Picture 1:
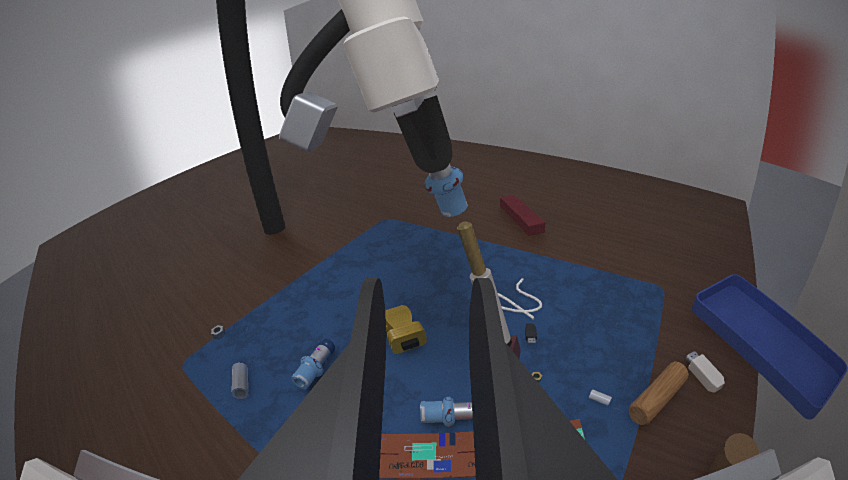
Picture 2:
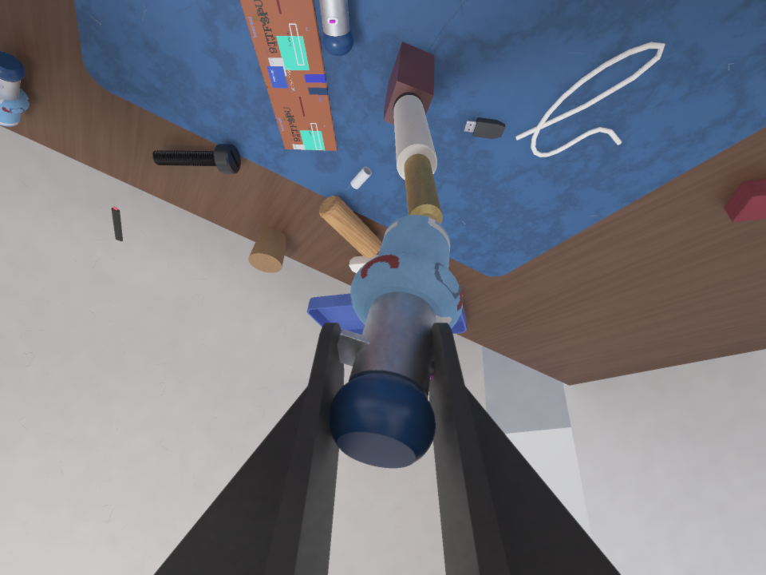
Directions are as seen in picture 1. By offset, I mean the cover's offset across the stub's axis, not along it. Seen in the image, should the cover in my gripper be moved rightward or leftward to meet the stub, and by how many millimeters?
Rightward, 2.6 mm

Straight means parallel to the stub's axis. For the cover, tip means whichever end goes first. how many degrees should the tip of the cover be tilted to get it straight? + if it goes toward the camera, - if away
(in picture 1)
+10°

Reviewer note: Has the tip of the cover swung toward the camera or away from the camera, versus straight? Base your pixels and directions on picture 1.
The tip has swung 10° away from the camera.

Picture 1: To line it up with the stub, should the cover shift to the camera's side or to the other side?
the other side

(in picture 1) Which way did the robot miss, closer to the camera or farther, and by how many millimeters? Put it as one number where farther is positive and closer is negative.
-3.9 mm
